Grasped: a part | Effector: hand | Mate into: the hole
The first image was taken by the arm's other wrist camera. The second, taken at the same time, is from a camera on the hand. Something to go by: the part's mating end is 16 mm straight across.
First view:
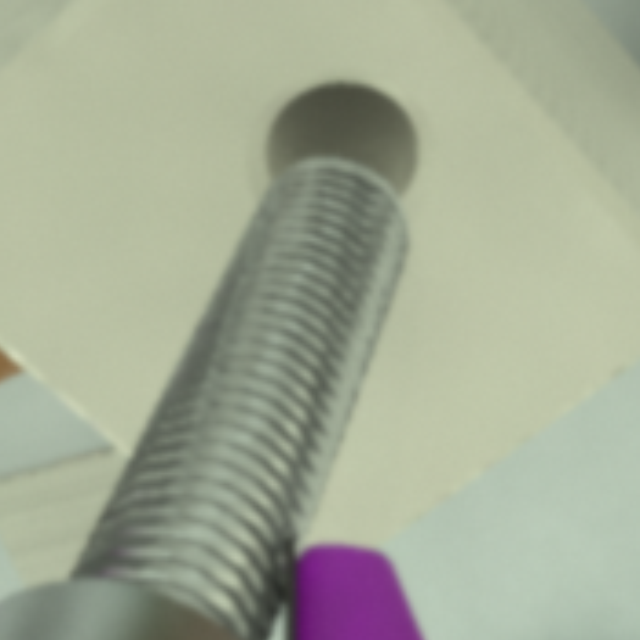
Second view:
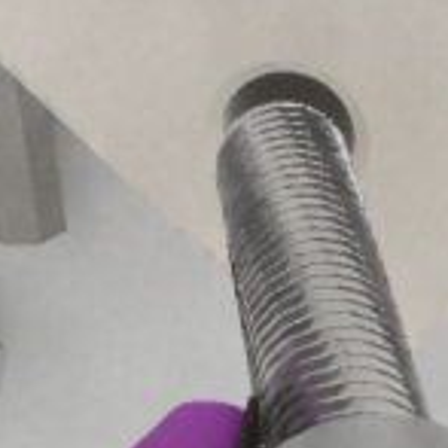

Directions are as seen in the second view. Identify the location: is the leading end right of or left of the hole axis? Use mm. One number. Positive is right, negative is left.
+0.4
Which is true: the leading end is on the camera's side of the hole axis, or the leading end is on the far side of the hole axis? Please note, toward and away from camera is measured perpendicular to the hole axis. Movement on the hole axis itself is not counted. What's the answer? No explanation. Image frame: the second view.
Camera's side
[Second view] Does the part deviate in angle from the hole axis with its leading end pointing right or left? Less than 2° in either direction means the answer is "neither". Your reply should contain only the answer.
Left
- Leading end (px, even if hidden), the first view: [335, 227]
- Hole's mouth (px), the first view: [342, 162]
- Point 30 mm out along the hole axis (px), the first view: [347, 310]
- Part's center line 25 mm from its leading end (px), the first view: [285, 343]
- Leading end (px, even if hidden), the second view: [282, 163]
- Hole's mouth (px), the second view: [285, 141]
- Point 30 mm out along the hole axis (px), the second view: [256, 234]
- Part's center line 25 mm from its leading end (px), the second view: [304, 255]
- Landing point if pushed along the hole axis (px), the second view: [292, 130]
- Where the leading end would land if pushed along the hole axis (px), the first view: [333, 175]
